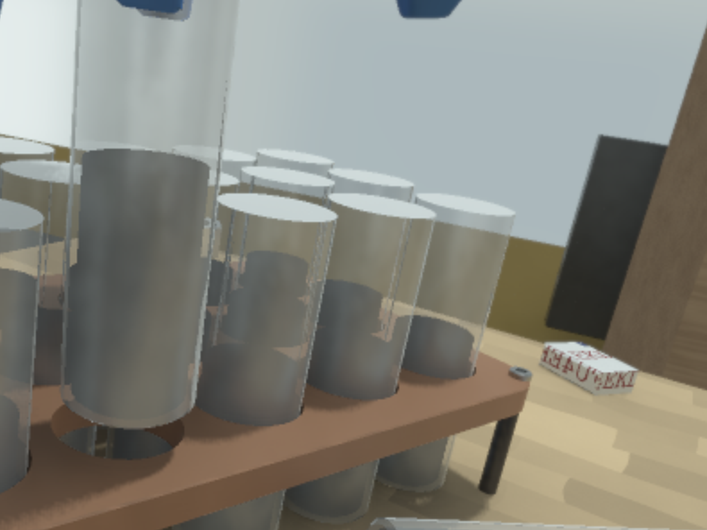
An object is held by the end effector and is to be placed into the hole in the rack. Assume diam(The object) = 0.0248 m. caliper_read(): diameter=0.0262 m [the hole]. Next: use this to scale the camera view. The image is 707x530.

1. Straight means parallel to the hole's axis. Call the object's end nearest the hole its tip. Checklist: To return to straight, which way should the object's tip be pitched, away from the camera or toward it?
The tip should be pitched 2° toward the camera.
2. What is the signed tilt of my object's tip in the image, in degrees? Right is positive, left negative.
2°
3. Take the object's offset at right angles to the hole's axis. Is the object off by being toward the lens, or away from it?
Toward the lens, 6 mm.
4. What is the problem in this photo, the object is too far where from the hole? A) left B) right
B
